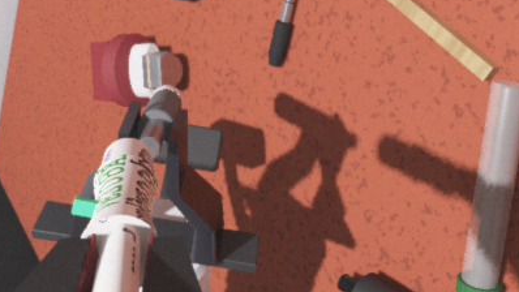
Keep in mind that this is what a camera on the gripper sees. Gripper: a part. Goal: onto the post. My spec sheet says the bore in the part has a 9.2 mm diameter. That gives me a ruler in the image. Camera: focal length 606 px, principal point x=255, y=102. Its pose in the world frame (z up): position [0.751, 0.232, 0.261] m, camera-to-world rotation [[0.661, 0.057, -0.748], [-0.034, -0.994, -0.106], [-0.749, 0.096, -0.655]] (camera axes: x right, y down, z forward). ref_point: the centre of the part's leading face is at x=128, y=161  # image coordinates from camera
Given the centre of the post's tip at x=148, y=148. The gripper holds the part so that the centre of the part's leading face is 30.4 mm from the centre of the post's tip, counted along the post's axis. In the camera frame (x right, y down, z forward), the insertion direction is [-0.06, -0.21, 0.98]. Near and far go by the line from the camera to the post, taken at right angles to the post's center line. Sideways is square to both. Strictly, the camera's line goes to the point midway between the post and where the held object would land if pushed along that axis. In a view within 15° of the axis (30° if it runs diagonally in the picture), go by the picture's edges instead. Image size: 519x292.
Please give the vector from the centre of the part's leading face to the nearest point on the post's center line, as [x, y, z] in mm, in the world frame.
[1.1, -5.1, -2.3]

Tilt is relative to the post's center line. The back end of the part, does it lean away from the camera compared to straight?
No

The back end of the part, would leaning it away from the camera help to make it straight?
Yes

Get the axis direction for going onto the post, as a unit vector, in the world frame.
[-0.78, 0.11, -0.61]

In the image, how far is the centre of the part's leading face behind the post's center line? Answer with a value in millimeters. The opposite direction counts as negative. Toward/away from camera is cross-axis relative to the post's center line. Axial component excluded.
-3.5

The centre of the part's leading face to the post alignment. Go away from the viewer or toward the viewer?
away

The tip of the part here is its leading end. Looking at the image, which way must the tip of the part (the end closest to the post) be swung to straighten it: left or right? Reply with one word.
right

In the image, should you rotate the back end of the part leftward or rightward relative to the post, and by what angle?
Leftward, 6°
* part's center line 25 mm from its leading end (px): x=125, y=188
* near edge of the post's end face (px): x=152, y=139
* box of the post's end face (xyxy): [138, 138, 159, 158]
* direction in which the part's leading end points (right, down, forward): [-0.17, -0.20, 0.96]
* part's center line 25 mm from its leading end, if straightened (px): x=114, y=190
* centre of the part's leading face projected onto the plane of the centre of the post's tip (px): x=140, y=135
